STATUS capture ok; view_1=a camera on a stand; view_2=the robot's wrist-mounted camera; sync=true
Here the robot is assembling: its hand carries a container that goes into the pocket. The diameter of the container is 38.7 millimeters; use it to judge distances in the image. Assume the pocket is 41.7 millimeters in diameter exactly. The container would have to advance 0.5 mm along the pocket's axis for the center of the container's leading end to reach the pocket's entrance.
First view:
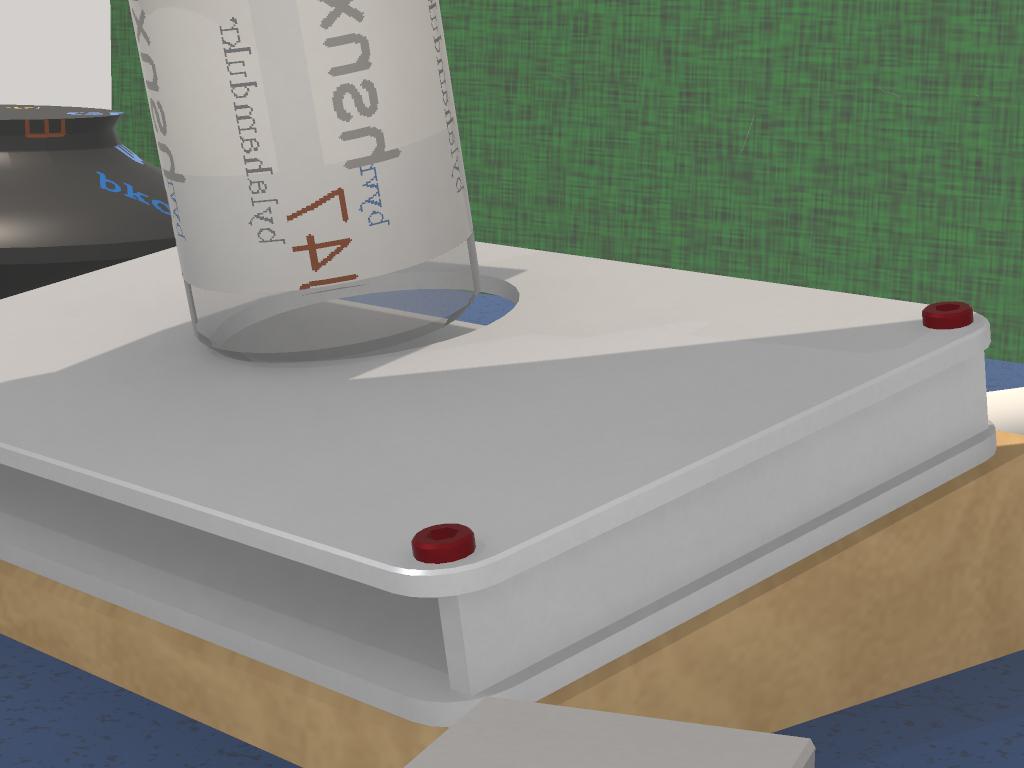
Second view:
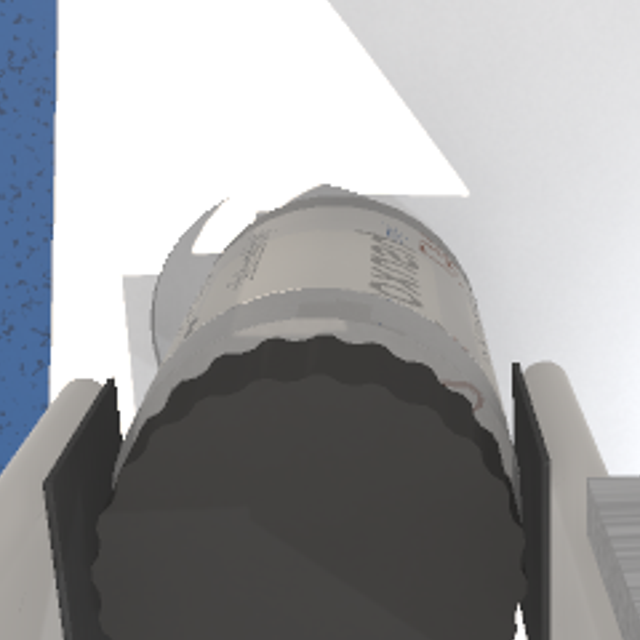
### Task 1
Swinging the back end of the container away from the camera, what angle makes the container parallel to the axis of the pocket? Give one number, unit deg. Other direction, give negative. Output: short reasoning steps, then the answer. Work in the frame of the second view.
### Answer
If it were straight, the container would be seen about 15° from end-on
It's seen about 16° from end-on
Its back end leans 16 - 15 = 1° away from the camera, so its leading end points towards the camera
So: -1
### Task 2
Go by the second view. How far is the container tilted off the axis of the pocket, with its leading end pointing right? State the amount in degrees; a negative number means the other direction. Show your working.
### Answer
Leading end at [339, 331]
50 mm back along its center line: [325, 461]
If it were straight, that would be at [316, 456]
The difference has a component of 10.1 px right
At about 9.65 px/mm, that's 10.1 / 9.65 = 1.0 mm
Its back end leans asin(1.0 / 50) = 1° that way, so its leading end points left
So: -1
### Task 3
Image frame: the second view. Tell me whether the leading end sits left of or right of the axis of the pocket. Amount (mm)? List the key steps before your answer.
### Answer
Leading end at [339, 331], pocket at [303, 330]
Gap along the axis ≈ 0.5 mm
Pushed straight in, it lands at [339, 330]
Its miss has a component of 35.9 px right
Scale that way ≈ 7.26 px/mm
Offset = 35.9 / 7.26 = 4.9 mm
So: right, 4.9 mm
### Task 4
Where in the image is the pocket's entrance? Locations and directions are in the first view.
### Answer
[367, 313]
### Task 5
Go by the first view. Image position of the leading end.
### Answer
[340, 320]
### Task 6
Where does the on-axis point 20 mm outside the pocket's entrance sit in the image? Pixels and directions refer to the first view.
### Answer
[346, 169]
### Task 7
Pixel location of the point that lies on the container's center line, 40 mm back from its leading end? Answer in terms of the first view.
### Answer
[288, 23]
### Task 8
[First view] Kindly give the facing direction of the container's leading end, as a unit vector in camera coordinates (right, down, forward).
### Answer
[0.14, 0.94, 0.30]
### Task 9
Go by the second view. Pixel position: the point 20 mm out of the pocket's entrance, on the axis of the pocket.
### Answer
[291, 372]
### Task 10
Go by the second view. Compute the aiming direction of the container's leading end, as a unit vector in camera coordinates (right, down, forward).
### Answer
[-0.09, -0.34, 0.94]
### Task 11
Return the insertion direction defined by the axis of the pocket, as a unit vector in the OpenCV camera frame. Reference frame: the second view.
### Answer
[-0.07, -0.33, 0.94]
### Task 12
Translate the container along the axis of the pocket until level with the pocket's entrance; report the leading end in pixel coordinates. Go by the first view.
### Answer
[340, 324]
